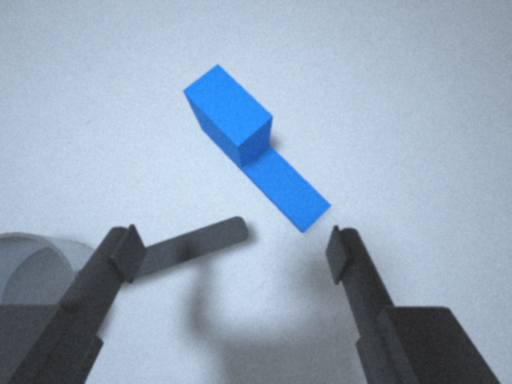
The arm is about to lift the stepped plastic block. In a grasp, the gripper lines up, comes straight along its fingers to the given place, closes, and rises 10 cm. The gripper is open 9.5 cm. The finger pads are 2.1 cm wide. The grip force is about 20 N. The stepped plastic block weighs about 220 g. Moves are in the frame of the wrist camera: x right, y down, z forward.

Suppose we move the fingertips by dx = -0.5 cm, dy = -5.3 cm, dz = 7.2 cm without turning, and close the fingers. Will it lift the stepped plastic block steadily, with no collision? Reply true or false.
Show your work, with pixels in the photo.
Open fingertips: [182, 156] and [294, 157]
Their height above the table: 5.7 cm
Way in: clear.
The fingers overlap it by 0.2 cm from their tips.
They meet a corner or a slope.
That's too steep for friction to hold.
Answer: false
